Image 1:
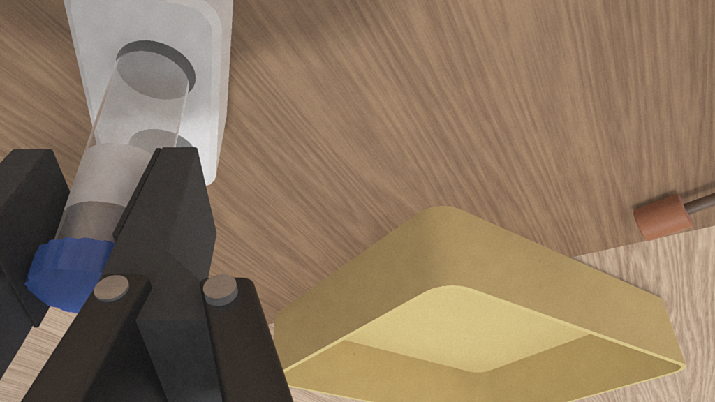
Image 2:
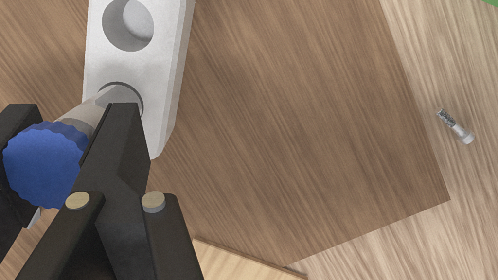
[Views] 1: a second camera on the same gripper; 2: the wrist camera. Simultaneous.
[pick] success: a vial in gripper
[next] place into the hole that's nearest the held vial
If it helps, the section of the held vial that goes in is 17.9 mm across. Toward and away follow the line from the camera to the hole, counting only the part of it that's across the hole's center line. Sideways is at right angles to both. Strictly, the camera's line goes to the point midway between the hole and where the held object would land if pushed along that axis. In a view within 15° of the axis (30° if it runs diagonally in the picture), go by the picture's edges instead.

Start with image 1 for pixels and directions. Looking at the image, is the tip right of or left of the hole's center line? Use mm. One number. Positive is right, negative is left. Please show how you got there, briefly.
Tip at [152, 76], hole at [156, 71]
Gap along the axis ≈ 1.8 mm
Pushed straight in, it lands at [153, 71]
Its miss has a component of 2.3 px left
Scale that way ≈ 4.34 px/mm
Offset = 2.3 / 4.34 = 0.5 mm
Answer: -0.5

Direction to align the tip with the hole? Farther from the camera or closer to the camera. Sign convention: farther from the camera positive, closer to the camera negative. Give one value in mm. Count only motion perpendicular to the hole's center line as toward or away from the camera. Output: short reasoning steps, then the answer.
Image 1: tip at [152, 76], hole at [156, 71]
Image 2: tip at [119, 106], hole at [119, 105]
Let g be the gap along the axis, d the offset away from image 1's camera, and s the offset to the right in image 1
s ≈ -0.5 mm
In image 1 it looks 1.5 mm out along the axis: 0.7 g + 0.71 d = 1.5
In image 2 it looks 0.3 mm out along the axis: 0.42 g - 0.85 d + 0.32 s = 0.3
Solving: g = 1.8 mm, d = 0.3 mm
Answer: -0.3

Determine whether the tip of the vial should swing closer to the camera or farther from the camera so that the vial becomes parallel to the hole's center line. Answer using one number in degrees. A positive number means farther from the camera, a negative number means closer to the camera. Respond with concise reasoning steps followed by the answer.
If it were straight, the vial would be seen about 45° from end-on
It's seen about 47° from end-on
Its rear end leans 47 - 45 = 2° farther from the camera, so its tip points closer to the camera
Answer: 2

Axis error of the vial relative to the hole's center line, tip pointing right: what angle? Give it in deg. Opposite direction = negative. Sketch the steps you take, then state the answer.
Tip at [152, 76]
50 mm back along its center line: [102, 255]
If it were straight, that would be at [99, 251]
The difference has a component of 3.2 px right
At about 5.53 px/mm, that's 3.2 / 5.53 = 0.6 mm
Its rear end leans asin(0.6 / 50) = 1° that way, so its tip points left
Answer: -1
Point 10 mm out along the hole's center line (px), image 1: [147, 100]
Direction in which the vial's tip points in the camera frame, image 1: [0.00, -0.83, 0.55]
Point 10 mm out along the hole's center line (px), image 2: [111, 113]
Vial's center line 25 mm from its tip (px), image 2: [96, 127]
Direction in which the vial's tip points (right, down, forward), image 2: [0.00, -0.36, 0.93]
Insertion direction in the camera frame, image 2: [0.00, -0.38, 0.92]
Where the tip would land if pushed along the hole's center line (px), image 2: [121, 105]

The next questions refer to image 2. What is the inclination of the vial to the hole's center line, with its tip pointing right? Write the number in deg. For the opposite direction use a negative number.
0

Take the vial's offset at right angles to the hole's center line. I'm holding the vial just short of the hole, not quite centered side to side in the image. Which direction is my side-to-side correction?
Leftward.

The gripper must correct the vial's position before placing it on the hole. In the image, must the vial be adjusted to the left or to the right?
To the left
